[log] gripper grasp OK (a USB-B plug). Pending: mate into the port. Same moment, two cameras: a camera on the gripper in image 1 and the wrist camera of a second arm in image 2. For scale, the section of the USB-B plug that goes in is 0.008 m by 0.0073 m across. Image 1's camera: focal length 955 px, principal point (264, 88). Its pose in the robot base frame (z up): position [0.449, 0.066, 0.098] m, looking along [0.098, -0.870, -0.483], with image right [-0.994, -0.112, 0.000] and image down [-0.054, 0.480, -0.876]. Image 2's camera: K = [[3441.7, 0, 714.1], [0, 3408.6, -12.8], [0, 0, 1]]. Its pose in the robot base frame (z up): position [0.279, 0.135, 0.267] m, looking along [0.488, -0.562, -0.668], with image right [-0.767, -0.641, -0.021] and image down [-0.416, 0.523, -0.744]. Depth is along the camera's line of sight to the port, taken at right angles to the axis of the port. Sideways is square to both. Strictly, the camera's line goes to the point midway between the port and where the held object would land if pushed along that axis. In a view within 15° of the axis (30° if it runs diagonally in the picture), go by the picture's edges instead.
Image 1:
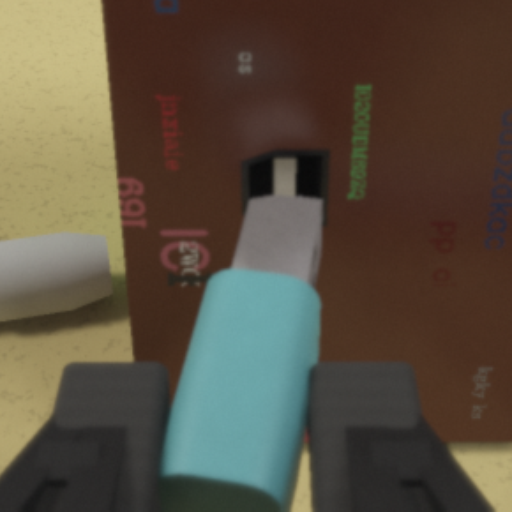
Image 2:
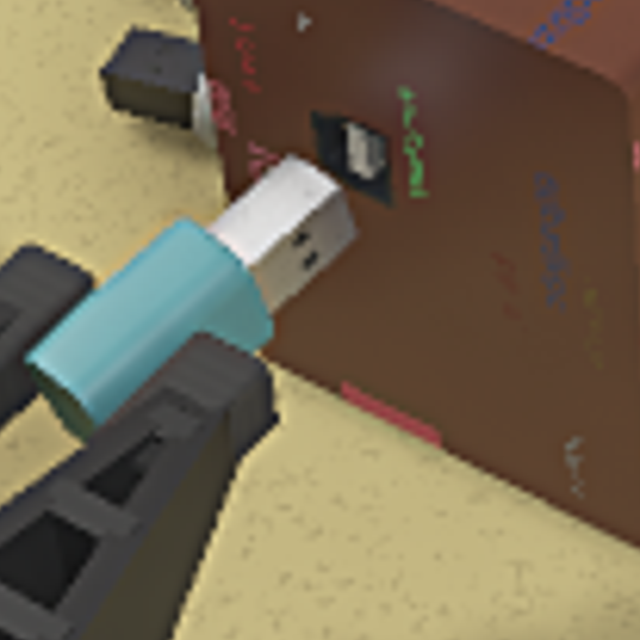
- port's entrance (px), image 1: (284, 188)
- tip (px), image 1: (286, 221)
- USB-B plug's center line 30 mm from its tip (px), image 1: (224, 503)
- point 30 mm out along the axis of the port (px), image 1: (291, 409)
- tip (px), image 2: (324, 190)
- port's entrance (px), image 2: (352, 155)
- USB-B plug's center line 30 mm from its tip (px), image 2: (83, 404)
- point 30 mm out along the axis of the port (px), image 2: (143, 355)
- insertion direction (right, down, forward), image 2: [0.55, -0.57, 0.61]
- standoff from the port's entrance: 4.5 mm
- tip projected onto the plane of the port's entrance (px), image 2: (353, 162)
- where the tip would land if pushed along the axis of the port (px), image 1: (285, 195)

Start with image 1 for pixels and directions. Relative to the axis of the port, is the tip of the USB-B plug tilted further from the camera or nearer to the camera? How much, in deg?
nearer, 10.7 degrees

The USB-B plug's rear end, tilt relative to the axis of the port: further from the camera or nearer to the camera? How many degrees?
further, 10.7 degrees

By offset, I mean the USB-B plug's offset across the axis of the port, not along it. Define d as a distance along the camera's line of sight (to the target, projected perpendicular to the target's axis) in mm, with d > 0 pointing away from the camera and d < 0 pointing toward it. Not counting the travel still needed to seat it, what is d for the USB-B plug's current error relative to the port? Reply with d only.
0.9

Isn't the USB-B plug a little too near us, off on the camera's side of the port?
No

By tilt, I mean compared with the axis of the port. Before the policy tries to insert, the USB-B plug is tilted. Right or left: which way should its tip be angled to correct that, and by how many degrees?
Left, 10.7 degrees

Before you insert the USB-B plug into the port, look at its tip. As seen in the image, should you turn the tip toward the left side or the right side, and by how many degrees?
The left side, 10.7 degrees

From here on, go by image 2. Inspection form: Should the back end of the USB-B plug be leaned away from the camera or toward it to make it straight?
The back end should be leaned 14.9° toward the camera.
